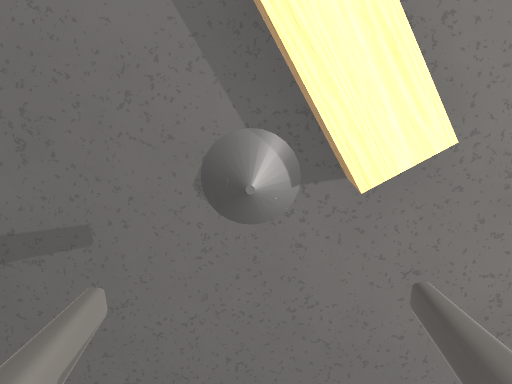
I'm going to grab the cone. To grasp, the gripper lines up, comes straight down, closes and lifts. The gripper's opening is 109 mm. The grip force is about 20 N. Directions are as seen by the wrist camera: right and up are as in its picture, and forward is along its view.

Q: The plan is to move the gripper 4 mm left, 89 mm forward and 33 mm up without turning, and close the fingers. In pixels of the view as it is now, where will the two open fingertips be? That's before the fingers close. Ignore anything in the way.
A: [160, 201] and [341, 198]

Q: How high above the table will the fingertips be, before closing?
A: 17 mm

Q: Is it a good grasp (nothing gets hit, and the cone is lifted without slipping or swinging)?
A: No
